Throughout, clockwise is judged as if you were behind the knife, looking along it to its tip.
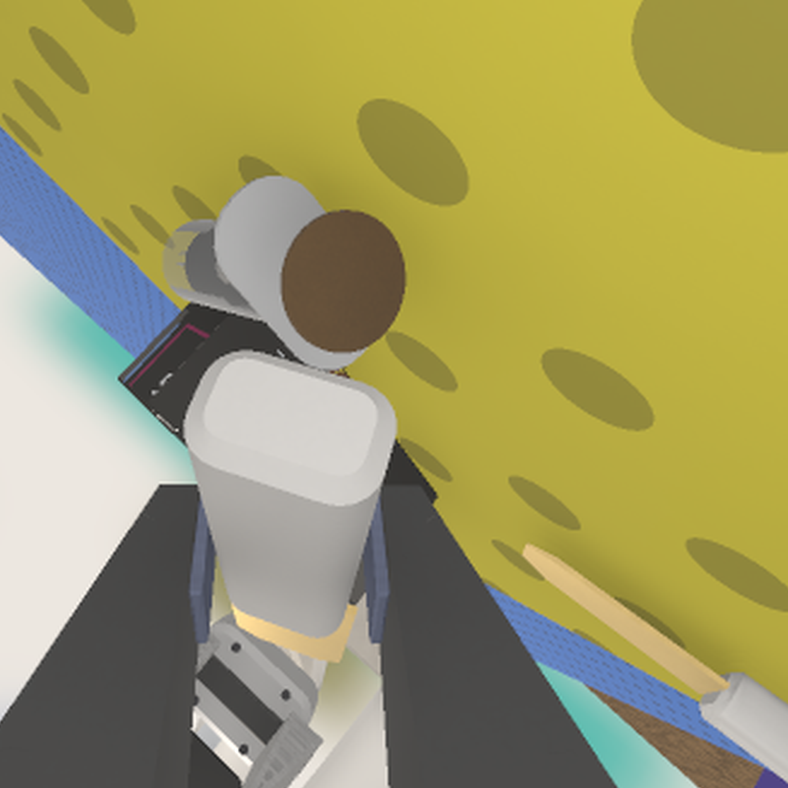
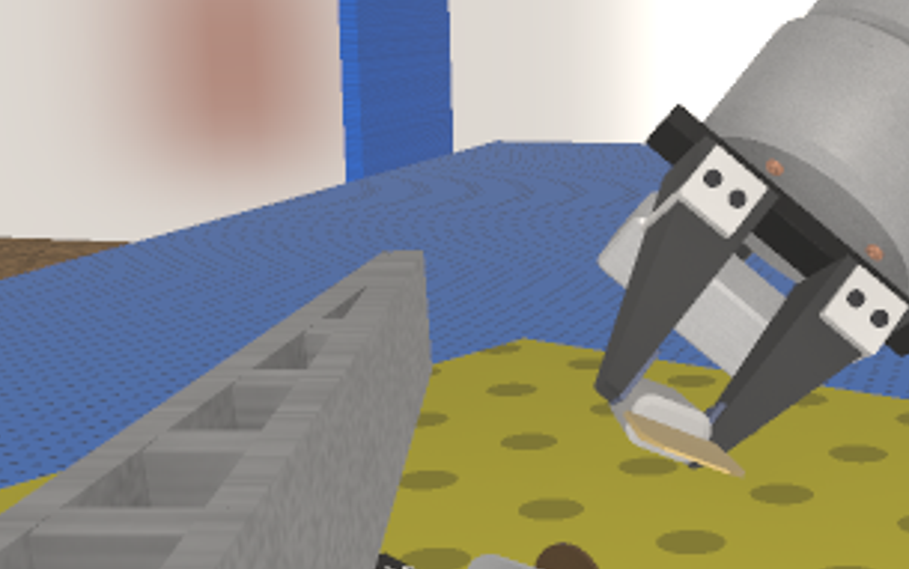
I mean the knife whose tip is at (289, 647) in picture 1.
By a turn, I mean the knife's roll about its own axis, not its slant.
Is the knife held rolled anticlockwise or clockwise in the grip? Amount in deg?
18° clockwise
